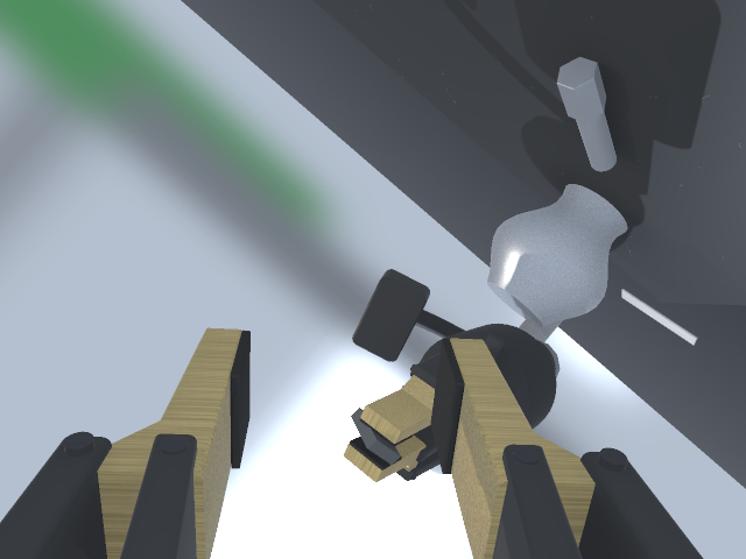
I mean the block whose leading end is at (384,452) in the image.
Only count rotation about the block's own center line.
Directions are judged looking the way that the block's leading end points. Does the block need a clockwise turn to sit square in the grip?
yes

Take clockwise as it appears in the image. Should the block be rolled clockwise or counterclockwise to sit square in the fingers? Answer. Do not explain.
counterclockwise

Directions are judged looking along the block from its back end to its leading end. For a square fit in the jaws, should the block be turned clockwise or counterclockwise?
clockwise

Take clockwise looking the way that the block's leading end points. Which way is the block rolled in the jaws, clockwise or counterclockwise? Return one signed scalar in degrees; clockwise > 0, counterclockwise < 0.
-25
